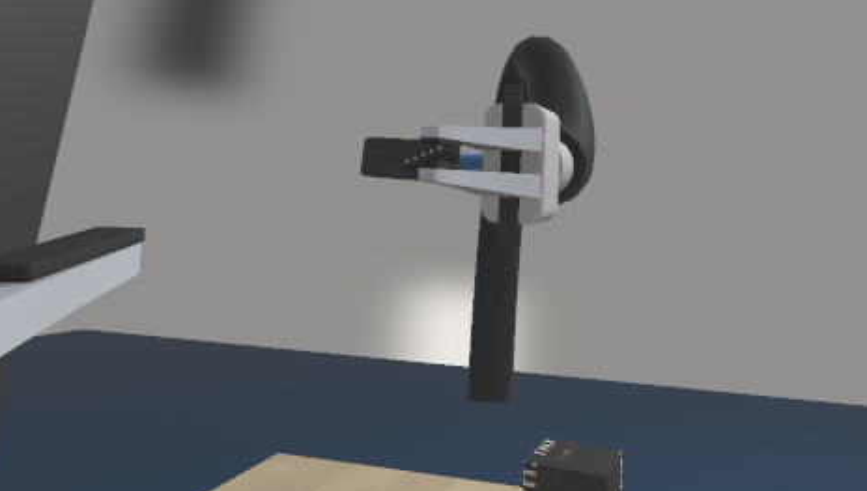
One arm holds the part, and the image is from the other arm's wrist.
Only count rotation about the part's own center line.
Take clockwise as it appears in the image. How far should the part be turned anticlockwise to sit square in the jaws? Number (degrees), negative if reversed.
-25.1
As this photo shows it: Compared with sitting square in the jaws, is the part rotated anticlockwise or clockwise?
Anticlockwise
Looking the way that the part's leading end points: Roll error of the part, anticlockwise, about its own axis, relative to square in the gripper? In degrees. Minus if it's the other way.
-25.1
